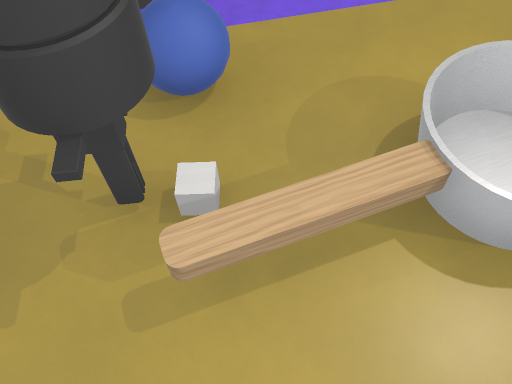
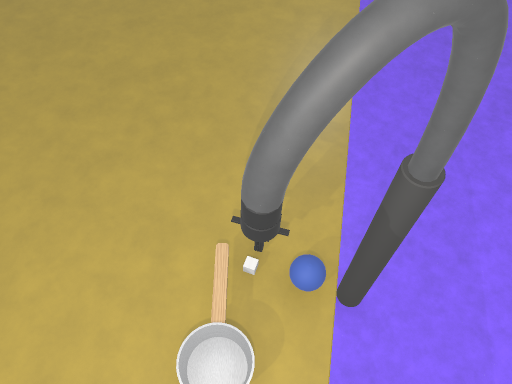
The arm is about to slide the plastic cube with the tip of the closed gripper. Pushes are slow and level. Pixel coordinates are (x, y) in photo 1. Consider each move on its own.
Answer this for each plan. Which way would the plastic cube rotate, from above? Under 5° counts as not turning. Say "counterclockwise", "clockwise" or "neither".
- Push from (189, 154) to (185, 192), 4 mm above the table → counterclockwise
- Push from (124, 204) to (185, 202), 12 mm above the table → counterclockwise
